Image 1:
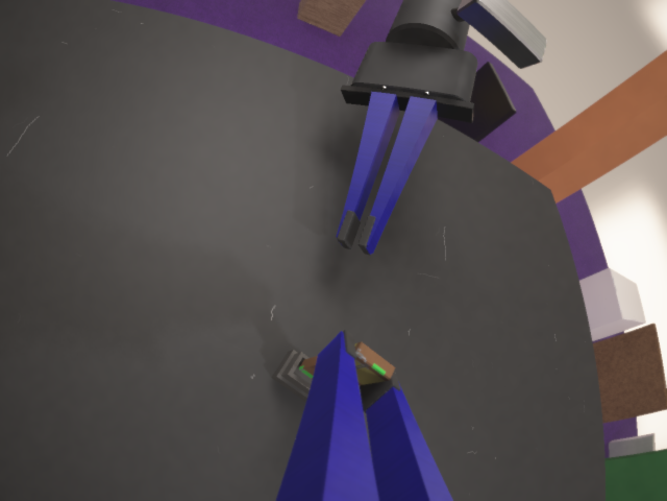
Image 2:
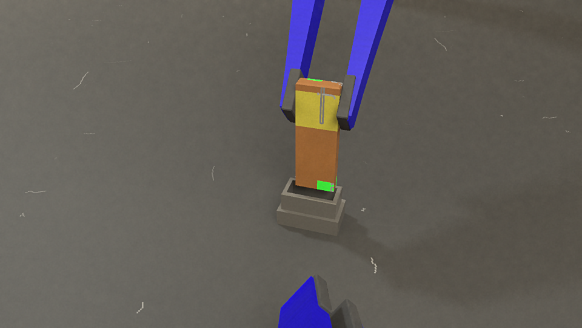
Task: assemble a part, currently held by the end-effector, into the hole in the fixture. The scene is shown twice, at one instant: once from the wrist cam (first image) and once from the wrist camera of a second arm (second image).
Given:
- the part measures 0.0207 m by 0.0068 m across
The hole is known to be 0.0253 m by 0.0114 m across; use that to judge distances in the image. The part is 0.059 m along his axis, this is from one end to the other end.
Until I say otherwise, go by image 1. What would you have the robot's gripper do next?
It's lined up and straight, so slide it straight in.
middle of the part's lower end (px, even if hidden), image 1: [315, 374]
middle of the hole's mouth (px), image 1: [315, 377]
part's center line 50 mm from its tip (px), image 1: [364, 364]
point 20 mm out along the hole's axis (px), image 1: [332, 374]
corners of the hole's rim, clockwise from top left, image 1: [302, 357], [336, 381], [327, 397], [293, 373]
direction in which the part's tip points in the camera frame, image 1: [-0.49, 0.39, 0.78]
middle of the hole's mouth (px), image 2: [312, 190]
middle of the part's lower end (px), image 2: [315, 185]
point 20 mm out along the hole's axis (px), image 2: [313, 158]
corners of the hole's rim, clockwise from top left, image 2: [292, 179], [337, 188], [332, 200], [286, 192]
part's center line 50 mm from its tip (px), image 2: [318, 100]
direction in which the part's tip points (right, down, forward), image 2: [0.01, 0.83, 0.56]
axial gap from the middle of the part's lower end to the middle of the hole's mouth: 3.4 mm
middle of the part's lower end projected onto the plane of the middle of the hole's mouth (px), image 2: [315, 190]
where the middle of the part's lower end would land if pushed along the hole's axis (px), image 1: [312, 375]
